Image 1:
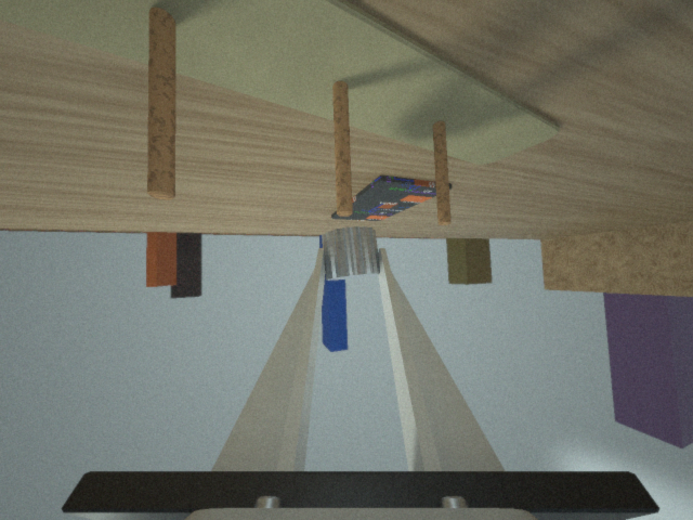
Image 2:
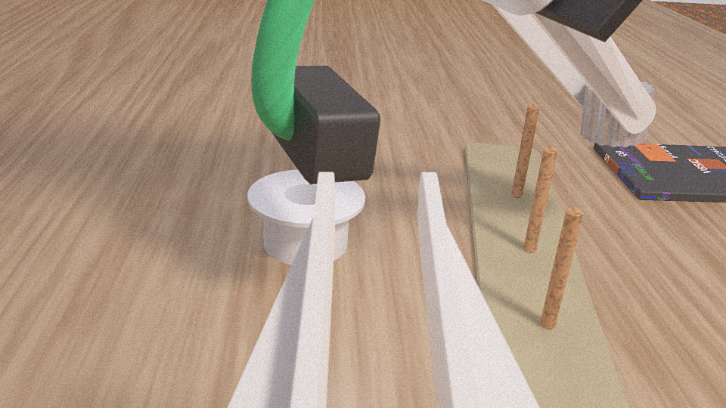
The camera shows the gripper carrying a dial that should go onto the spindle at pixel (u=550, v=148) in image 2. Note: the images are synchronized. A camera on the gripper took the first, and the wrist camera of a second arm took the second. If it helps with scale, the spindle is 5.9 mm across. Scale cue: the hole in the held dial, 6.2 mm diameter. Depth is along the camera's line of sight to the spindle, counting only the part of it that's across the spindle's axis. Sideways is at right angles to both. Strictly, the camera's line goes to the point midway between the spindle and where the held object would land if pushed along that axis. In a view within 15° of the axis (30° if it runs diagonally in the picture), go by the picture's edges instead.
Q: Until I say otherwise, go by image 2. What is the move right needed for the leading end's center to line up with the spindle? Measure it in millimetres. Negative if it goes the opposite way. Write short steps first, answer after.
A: Leading end at [612, 135], spindle at [550, 148]
Gap along the axis ≈ 1.6 mm
Pushed straight on, it lands at [612, 139]
Its miss has a component of 57.3 px right
Scale that way ≈ 2.41 px/mm
Offset = 57.3 / 2.41 = 23.8 mm
So: -23.8
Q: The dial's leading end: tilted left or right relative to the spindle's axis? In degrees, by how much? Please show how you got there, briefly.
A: Leading end at [612, 135]
10 mm back along its center line: [615, 114]
If it were straight, that would be at [618, 114]
The difference has a component of 2.5 px left
At about 2.43 px/mm, that's 2.5 / 2.43 = 1.0 mm
Its rear end leans asin(1.0 / 10) = 6° that way, so its leading end points right
So: right, 6 degrees
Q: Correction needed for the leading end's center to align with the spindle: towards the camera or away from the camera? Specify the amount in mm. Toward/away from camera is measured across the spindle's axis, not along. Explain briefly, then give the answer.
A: Image 2: leading end at [612, 135], spindle at [550, 148]
Image 1: leading end at [348, 233], spindle at [344, 214]
Let g be the gap along the axis, d the offset away from image 2's camera, and s the offset to the right in image 2
s ≈ 23.8 mm
In image 2 it looks 10.3 mm out along the axis: 0.93 g + 0.36 d - 0.02 s = 10.3
In image 1 it looks 1.6 mm across the axis (right is positive): 0.72 d - 0.7 s = 1.6
Solving: g = 1.8 mm, d = 25.4 mm
So: towards, 25.4 mm
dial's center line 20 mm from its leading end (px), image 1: [352, 272]
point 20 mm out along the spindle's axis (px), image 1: [346, 268]
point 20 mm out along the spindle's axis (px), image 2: [560, 103]
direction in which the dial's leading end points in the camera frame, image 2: [0.04, 0.90, 0.44]
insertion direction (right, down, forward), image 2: [-0.06, 0.88, 0.47]
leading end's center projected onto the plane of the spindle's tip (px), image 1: [348, 230]
